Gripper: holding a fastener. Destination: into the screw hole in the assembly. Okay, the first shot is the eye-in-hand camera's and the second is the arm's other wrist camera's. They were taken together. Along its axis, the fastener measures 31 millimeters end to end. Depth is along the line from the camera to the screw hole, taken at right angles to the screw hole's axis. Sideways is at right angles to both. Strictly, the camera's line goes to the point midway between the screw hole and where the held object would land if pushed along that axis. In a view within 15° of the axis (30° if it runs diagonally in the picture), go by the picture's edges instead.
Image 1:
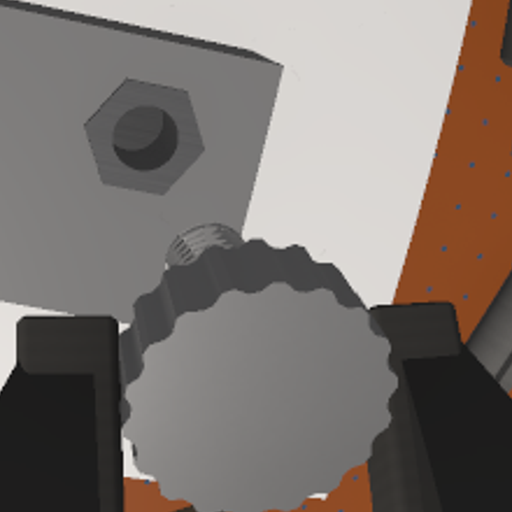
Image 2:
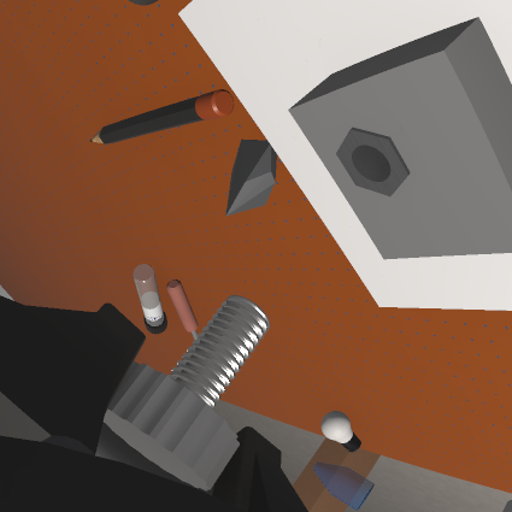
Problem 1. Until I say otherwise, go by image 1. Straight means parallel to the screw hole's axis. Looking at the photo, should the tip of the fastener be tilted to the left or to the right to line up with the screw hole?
To the left.
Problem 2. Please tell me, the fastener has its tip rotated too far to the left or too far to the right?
Too far to the right.
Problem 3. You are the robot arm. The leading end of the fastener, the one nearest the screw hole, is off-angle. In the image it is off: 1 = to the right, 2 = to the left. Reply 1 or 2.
1
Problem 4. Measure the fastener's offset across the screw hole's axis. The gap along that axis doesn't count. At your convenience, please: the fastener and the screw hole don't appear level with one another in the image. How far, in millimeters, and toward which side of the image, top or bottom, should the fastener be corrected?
Toward the top, 3.5 mm
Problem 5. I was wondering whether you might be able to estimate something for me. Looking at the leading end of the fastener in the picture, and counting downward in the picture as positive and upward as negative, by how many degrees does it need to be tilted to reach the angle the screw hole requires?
+5°
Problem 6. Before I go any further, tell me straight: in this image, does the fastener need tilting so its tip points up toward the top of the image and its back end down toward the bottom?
No
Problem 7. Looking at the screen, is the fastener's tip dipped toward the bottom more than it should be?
No
